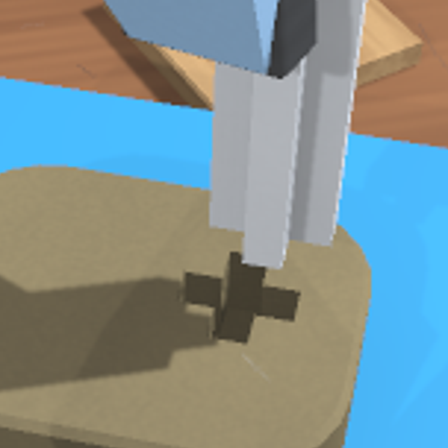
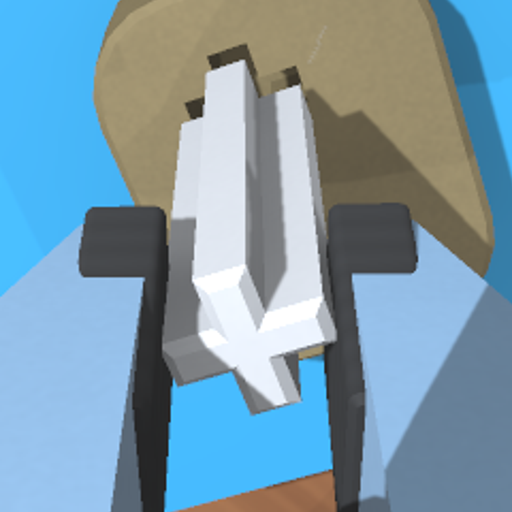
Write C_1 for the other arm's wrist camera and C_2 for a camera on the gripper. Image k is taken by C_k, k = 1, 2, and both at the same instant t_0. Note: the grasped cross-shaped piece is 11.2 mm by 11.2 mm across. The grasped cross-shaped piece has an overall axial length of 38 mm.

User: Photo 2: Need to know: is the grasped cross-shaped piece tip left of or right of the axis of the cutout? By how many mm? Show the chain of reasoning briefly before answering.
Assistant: Tip at (246, 118), cutout at (246, 102)
Gap along the axis ≈ 11.2 mm
Pushed straight in, it lands at (246, 73)
Its miss has a component of 0.0 px left
Scale that way ≈ 10.05 px/mm
Offset = 0.0 / 10.05 = 0.0 mm
Answer: 0.0 mm
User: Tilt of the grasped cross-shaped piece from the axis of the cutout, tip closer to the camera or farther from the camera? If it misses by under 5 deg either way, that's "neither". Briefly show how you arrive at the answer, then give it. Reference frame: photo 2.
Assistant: Tip at (246, 118)
30 mm back along its center line: (248, 289)
If it were straight, that would be at (248, 289)
The difference has a component of 0.0 px farther from the camera
At about 12.28 px/mm, that's 0.0 / 12.28 = 0.0 mm
Its rear end leans asin(0.0 / 30) = 0° that way
Answer: neither
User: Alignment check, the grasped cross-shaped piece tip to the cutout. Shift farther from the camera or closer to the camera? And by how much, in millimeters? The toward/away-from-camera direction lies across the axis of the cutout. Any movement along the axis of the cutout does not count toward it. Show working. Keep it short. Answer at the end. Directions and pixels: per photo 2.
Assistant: Photo 2: tip at (246, 118), cutout at (246, 102)
Photo 1: tip at (272, 228), cutout at (238, 296)
Let g be the gap along the axis, d the offset away from photo 2's camera, and s the offset to the right in photo 2
s ≈ 0.0 mm
In photo 2 it looks 1.4 mm out along the axis: 0.38 g + 0.92 d = 1.4
In photo 1 it looks 6.4 mm out along the axis: 0.67 g + 0.35 d - 0.66 s = 6.4
Solving: g = 11.2 mm, d = -3.1 mm
Answer: 3.1 mm farther
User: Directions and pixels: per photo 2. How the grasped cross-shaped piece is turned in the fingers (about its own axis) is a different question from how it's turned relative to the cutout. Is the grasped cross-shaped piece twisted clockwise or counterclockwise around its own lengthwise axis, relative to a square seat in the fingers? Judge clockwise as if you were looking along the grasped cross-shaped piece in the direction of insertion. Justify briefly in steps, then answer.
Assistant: Across its tip, its midline runs from (196, 134) to (297, 101)
Square in the fingers, that would run from (193, 118) to (299, 117)
So it's rolled about 19° counterclockwise
Answer: Counterclockwise
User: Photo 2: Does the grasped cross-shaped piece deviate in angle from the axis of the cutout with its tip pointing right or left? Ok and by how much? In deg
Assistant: 0 deg
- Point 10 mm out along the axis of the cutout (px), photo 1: (242, 225)
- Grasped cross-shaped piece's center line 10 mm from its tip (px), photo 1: (279, 147)
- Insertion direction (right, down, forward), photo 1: [-0.03, 0.64, 0.77]
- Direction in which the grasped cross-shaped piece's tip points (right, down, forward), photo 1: [-0.03, 0.64, 0.77]
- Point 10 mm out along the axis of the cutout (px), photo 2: (246, 144)
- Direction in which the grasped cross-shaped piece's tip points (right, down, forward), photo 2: [0.01, -0.51, 0.86]
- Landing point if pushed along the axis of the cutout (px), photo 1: (265, 308)
